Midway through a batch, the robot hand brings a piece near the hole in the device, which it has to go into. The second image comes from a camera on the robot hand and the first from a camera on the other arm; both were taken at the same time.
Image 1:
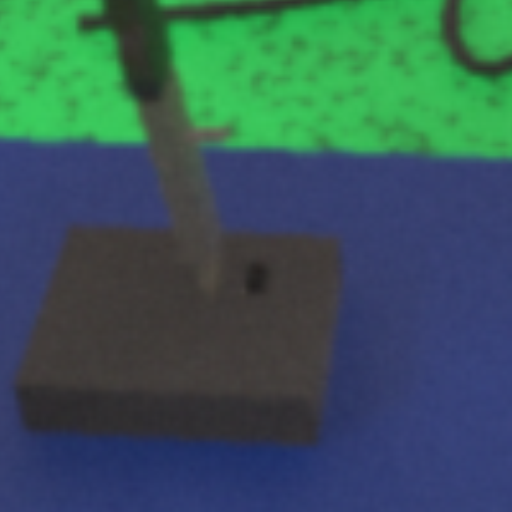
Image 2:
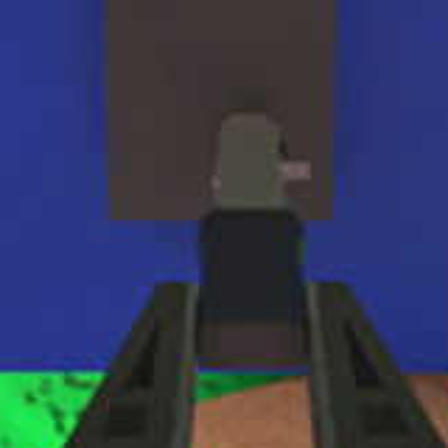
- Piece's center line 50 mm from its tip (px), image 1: (141, 38)
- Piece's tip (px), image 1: (214, 283)

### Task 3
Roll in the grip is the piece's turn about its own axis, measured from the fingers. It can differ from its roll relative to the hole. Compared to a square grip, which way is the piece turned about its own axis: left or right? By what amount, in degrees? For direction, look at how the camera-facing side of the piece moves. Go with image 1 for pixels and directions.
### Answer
0 degrees

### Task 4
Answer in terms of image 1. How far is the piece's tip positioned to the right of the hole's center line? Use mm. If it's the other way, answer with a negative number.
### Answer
-7.2

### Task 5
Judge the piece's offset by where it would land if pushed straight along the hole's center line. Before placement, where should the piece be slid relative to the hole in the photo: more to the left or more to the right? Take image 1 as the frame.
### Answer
It should be slid more to the right.
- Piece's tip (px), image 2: (249, 120)
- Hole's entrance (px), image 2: (264, 153)

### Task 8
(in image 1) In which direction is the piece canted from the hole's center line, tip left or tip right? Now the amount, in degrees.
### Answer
Right, 8 degrees
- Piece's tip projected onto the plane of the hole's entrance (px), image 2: (249, 117)
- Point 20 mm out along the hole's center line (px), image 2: (265, 215)
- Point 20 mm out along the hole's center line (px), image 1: (248, 188)
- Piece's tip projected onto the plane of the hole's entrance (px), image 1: (215, 287)
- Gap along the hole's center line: 0.9 mm

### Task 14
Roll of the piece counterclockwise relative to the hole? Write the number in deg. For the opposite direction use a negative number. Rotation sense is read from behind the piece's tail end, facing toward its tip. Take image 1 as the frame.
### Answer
0

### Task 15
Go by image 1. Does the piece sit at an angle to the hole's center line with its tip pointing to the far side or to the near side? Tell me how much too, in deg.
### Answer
Near side, 2 degrees

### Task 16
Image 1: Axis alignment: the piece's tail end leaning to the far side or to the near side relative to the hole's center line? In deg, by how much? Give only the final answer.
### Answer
Far side, 2 degrees
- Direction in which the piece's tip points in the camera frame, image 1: [0.15, 0.75, 0.64]
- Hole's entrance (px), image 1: (256, 278)

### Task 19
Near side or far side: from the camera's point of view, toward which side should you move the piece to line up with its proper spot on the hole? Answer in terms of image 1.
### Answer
Far side

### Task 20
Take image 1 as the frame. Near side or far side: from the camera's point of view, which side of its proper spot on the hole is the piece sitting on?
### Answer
Near side
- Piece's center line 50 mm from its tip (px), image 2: (251, 249)

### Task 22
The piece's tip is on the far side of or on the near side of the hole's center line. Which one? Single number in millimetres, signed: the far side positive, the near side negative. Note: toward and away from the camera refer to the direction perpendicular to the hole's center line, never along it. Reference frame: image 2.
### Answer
-6.7

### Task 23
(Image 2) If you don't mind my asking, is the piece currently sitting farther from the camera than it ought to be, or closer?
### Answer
closer
